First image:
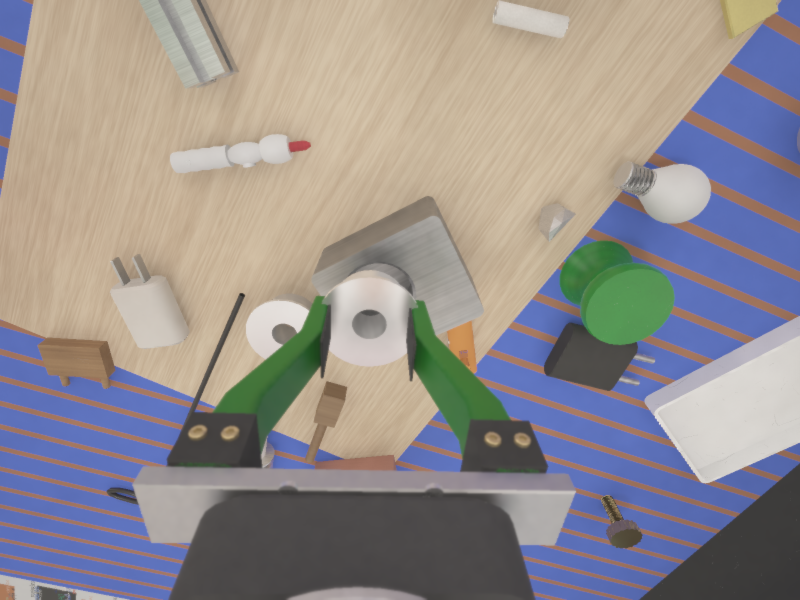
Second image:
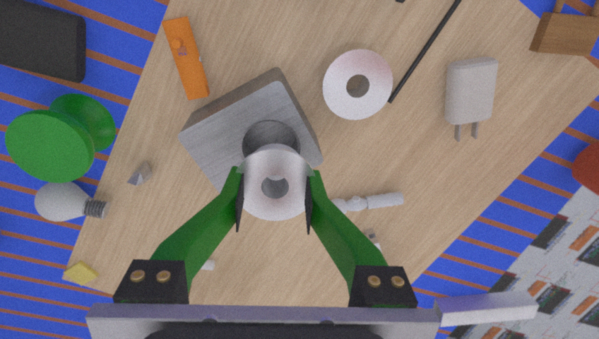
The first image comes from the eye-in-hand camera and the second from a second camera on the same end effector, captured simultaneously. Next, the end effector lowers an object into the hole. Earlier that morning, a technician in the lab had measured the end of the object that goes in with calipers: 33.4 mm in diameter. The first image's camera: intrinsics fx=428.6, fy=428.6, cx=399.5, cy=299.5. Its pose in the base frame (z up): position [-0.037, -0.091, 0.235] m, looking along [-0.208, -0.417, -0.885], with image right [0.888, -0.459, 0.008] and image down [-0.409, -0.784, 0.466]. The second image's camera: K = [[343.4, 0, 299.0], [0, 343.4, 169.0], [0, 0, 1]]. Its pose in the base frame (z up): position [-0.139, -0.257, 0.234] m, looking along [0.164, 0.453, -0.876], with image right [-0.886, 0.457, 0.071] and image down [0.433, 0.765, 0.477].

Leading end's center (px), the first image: [370, 302]
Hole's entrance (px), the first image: [379, 296]
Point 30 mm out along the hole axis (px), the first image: [376, 326]
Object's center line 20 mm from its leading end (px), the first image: [369, 324]
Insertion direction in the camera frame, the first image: [-0.01, -0.47, 0.88]
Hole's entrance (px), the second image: [269, 148]
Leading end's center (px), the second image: [275, 169]
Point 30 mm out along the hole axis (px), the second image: [269, 171]
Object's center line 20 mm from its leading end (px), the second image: [275, 186]
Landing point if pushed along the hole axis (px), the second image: [275, 156]
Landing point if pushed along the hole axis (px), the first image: [372, 286]
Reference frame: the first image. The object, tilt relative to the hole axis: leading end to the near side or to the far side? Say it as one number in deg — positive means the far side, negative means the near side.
0
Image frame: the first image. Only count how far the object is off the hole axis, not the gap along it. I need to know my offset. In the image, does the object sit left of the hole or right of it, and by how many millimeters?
Left of it, 4.0 mm
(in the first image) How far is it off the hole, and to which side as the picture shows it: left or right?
4.0 mm to the left
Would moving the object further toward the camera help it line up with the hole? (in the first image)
No
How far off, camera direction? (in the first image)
5.2 mm too close to the camera.
